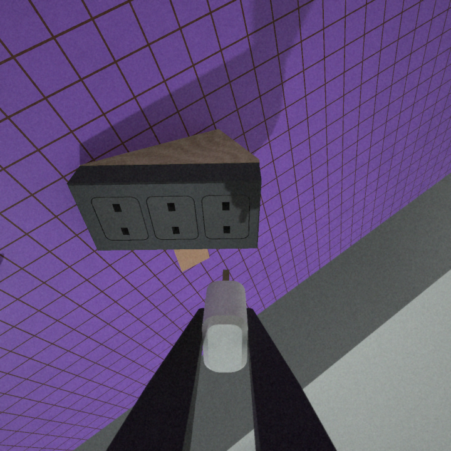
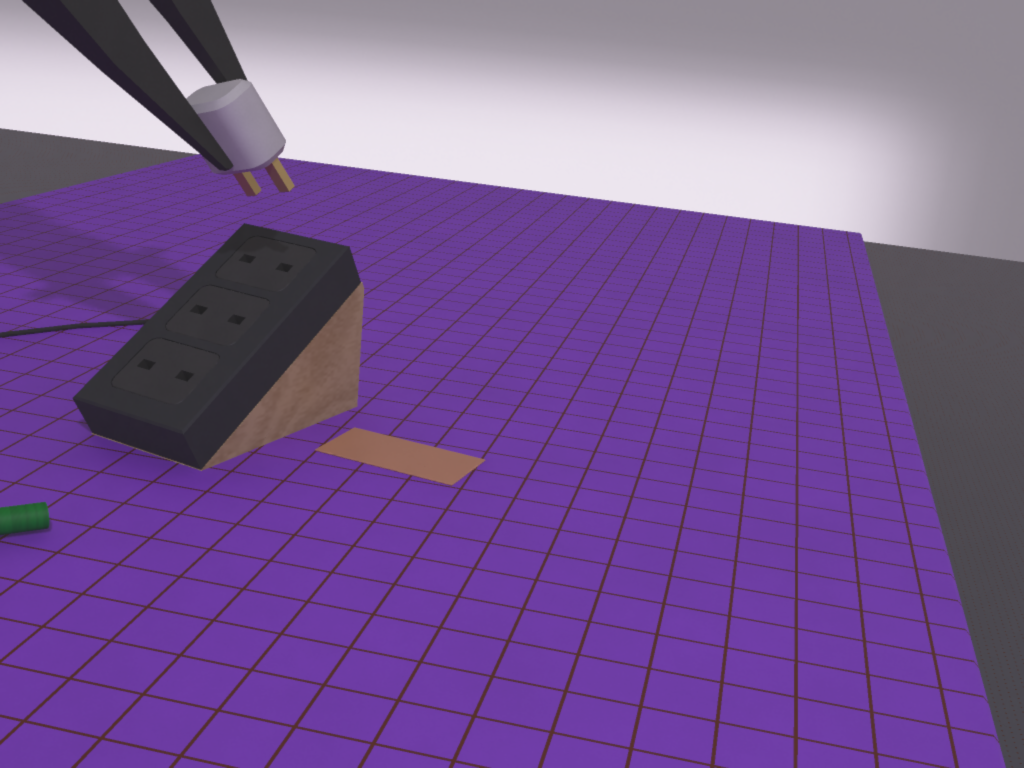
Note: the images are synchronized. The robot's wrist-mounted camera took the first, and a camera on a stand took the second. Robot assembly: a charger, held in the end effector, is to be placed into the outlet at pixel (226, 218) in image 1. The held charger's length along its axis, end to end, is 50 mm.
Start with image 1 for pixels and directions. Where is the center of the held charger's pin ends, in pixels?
[226, 287]
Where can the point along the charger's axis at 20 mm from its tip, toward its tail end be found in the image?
[225, 308]
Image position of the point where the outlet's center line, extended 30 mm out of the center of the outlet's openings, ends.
[225, 249]
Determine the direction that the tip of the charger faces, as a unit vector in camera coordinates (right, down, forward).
[0.00, -0.41, 0.91]
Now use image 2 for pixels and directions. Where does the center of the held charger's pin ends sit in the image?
[271, 192]
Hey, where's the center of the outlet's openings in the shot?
[265, 263]
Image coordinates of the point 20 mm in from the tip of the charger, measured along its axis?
[247, 153]
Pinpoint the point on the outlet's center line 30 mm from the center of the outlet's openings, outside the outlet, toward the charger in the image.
[245, 211]
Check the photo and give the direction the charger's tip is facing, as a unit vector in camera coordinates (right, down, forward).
[0.41, 0.74, 0.53]
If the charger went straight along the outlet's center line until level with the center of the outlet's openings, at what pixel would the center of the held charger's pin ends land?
[299, 271]
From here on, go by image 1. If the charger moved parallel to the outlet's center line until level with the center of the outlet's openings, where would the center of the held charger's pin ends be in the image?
[226, 238]
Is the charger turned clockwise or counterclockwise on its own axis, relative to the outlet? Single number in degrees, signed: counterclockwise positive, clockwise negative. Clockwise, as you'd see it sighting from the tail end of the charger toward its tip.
-1
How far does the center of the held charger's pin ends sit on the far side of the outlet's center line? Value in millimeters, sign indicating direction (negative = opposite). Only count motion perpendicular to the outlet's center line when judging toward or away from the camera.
20
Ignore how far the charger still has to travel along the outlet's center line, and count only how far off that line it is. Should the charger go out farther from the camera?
No
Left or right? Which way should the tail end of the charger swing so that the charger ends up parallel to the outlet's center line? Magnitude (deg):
0°
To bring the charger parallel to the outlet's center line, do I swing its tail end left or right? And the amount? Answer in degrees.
0°
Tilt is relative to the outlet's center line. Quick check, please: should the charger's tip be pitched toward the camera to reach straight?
Yes
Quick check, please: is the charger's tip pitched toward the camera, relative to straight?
No
